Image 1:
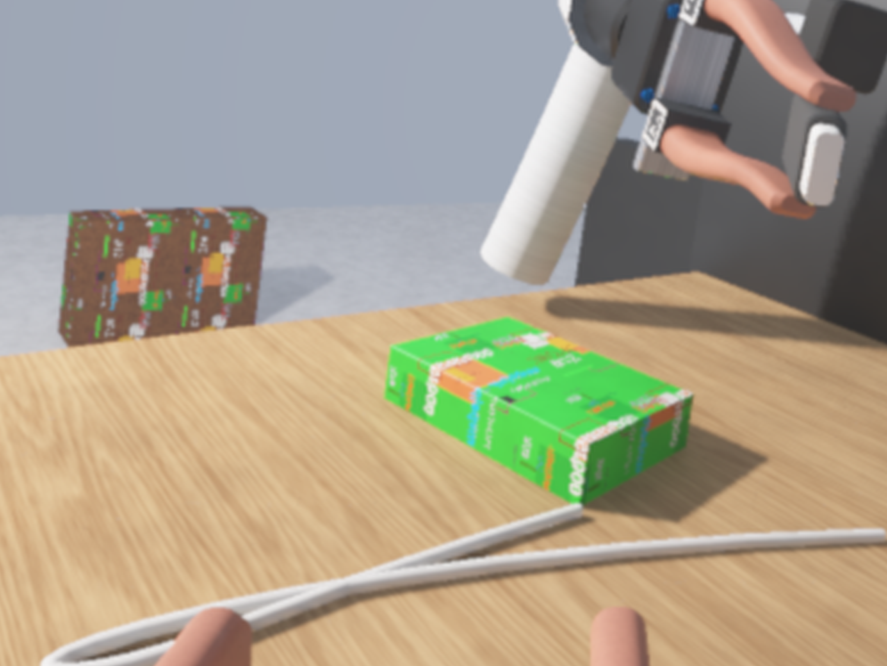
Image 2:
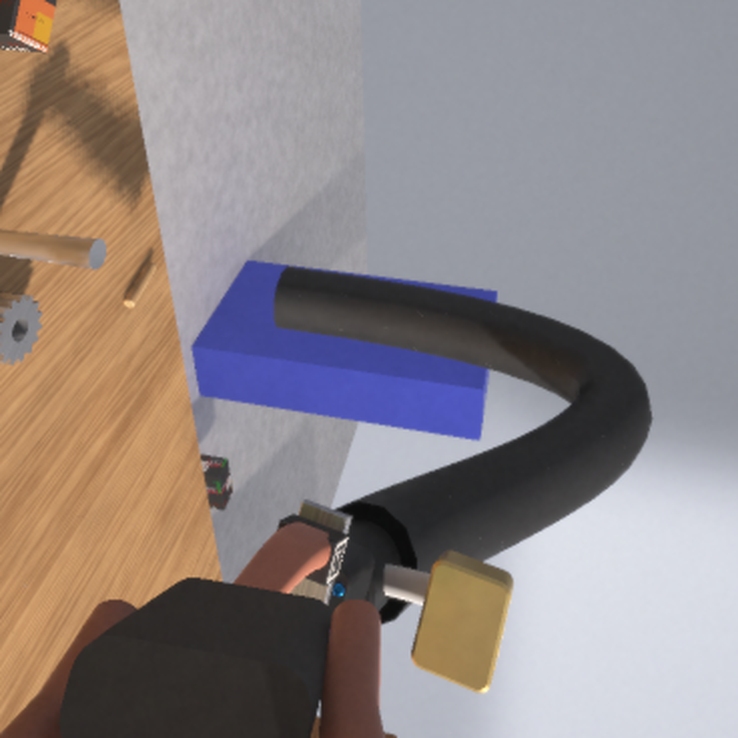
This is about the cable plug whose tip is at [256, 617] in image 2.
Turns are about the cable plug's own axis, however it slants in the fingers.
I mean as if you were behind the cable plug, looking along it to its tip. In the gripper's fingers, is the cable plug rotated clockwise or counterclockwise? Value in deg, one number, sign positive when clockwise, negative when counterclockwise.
9
